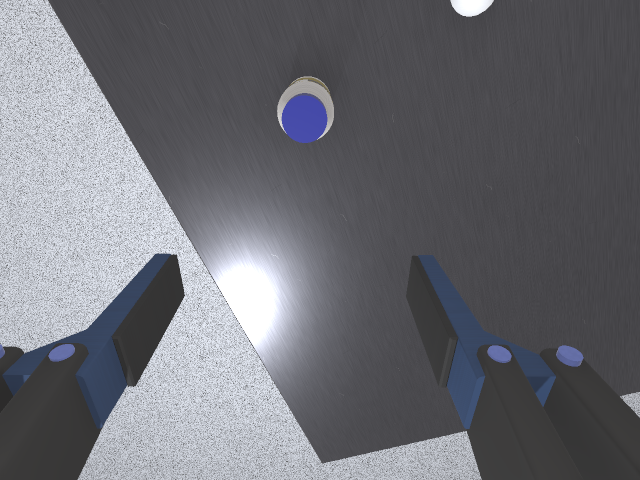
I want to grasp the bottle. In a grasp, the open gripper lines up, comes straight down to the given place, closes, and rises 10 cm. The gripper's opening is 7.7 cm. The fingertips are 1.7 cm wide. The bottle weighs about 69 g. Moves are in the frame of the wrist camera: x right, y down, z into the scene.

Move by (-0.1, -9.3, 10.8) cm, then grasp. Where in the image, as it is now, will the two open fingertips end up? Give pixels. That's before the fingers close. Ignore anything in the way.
(244, 111) and (365, 113)

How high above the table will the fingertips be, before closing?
8.3 cm

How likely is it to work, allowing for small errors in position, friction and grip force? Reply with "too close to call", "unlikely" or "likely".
likely
